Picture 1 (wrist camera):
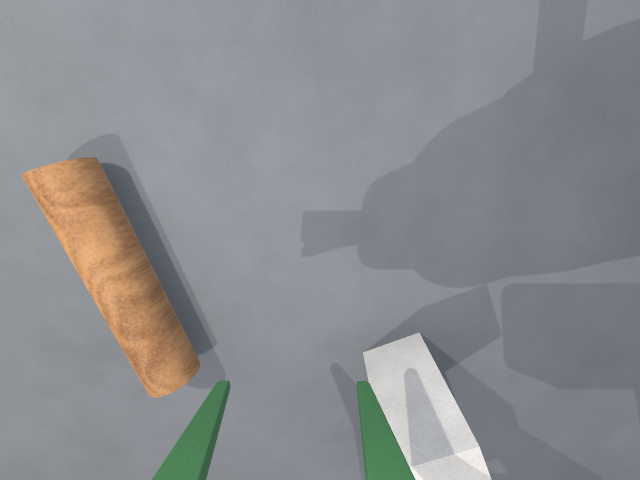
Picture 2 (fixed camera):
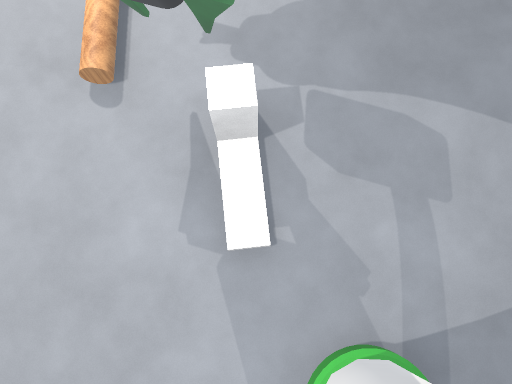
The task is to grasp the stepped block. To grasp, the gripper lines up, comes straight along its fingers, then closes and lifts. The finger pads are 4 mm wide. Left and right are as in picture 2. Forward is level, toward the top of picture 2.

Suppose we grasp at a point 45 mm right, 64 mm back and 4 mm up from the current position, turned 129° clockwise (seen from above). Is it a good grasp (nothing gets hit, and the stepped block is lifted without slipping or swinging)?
No.
